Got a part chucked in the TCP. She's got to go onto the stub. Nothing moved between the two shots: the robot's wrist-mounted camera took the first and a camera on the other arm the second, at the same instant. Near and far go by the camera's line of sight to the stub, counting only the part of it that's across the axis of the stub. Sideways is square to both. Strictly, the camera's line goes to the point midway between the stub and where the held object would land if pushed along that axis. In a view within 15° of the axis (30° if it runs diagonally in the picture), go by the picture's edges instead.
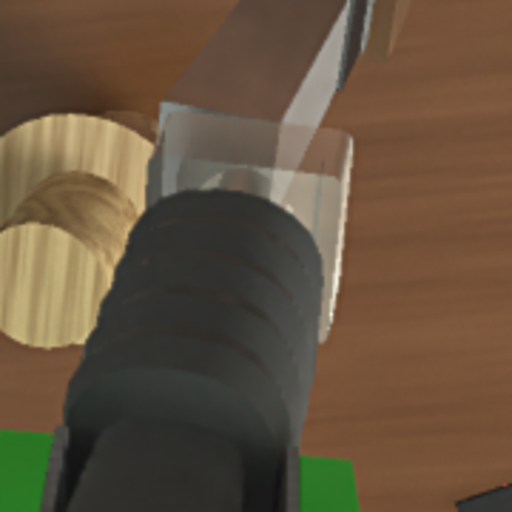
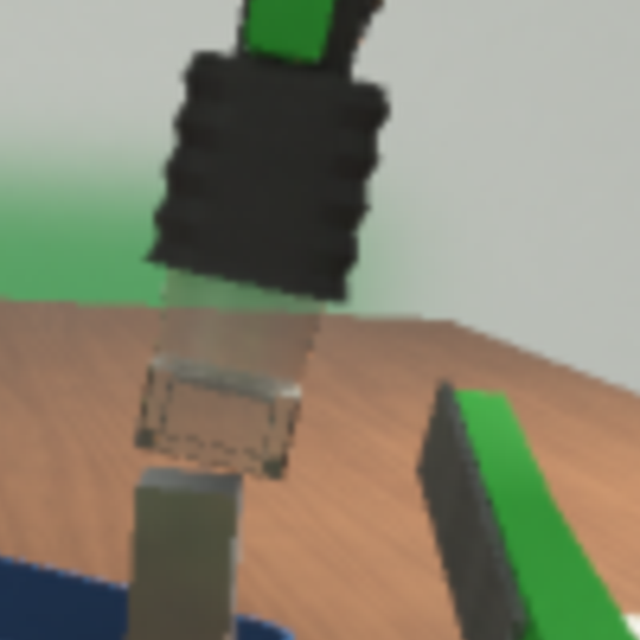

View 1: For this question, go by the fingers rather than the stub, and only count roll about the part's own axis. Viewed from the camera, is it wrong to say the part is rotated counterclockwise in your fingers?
No
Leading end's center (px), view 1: (253, 202)
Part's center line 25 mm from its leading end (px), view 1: (214, 335)
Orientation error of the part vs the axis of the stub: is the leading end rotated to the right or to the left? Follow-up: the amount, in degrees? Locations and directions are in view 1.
5.7 degrees left
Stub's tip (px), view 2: (191, 480)
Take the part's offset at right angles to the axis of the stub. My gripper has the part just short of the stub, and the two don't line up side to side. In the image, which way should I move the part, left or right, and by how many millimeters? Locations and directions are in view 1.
Left, 5.1 mm
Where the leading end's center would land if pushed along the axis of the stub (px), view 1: (258, 193)
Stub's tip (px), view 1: (213, 169)
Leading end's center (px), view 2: (209, 453)
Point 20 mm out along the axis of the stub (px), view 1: (170, 239)
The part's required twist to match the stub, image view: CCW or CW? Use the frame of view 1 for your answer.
CW
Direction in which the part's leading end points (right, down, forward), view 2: [-0.20, 0.98, 0.03]
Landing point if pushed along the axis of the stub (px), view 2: (208, 473)
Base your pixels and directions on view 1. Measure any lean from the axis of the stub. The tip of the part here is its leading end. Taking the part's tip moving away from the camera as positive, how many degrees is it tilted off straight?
-6.3°
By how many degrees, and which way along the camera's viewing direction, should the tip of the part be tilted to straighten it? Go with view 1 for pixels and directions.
6.3° away from the camera
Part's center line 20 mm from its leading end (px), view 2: (242, 296)
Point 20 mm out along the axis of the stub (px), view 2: (201, 317)
